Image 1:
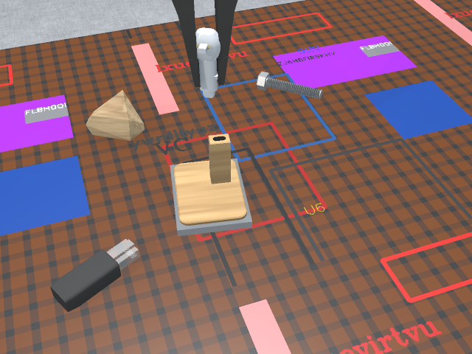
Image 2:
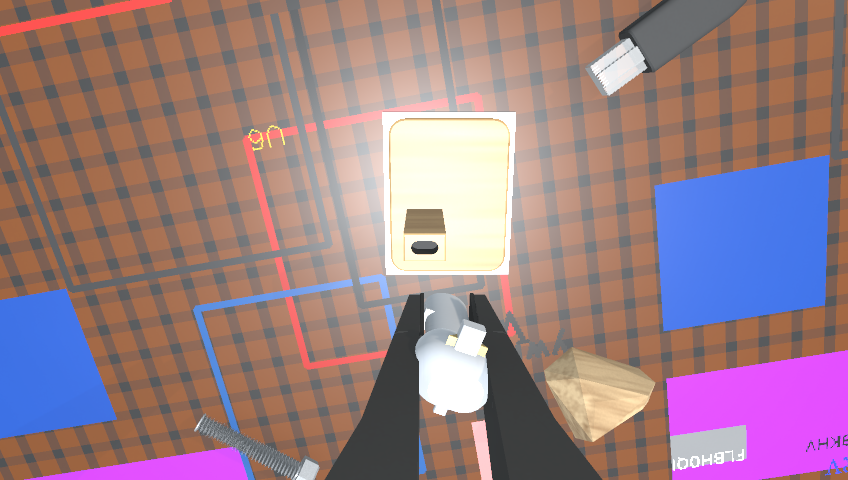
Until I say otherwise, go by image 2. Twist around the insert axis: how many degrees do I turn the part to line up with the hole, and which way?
20°, counterclockwise
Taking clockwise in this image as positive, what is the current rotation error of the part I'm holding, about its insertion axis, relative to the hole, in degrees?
+20°
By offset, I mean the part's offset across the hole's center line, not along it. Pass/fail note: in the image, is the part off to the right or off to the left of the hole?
Off to the right
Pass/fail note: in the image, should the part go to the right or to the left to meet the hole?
To the left
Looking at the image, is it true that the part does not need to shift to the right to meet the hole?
Yes
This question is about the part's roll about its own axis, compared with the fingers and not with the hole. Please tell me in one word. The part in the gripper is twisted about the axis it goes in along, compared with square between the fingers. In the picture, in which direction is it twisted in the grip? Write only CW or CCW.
CW
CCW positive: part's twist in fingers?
-20°
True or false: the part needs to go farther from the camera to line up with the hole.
False
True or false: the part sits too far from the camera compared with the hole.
True
